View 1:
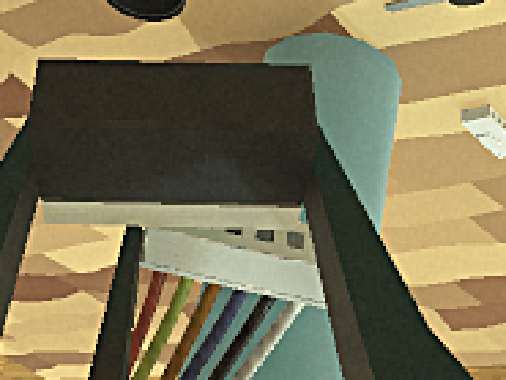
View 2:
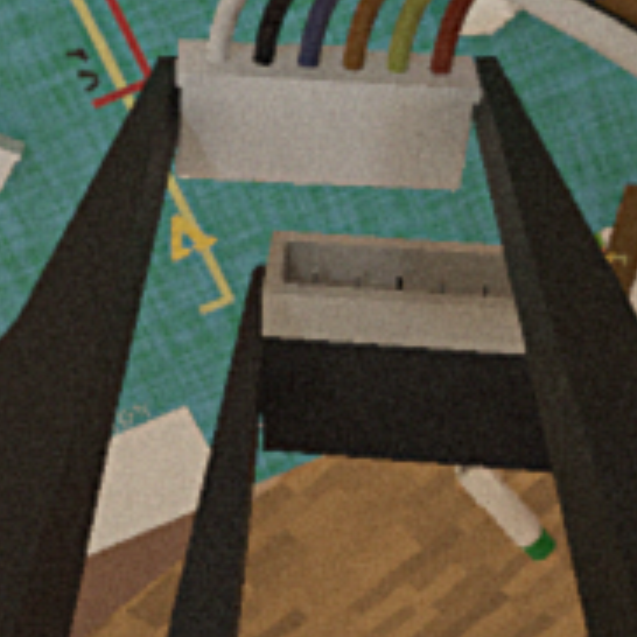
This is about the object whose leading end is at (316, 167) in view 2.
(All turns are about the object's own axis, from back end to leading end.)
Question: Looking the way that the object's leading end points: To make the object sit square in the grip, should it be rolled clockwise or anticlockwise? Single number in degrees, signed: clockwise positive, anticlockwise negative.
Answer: +6
